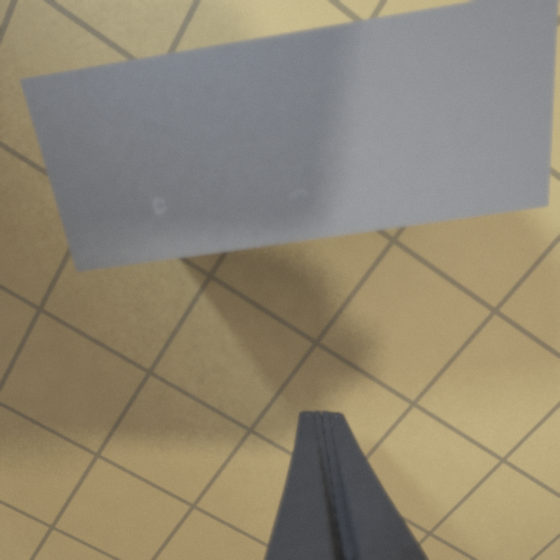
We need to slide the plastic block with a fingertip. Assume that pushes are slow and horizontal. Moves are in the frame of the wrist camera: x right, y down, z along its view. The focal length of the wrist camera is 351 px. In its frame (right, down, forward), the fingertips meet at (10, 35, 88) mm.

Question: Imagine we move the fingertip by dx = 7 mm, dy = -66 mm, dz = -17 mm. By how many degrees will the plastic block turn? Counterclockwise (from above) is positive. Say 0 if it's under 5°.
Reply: 31
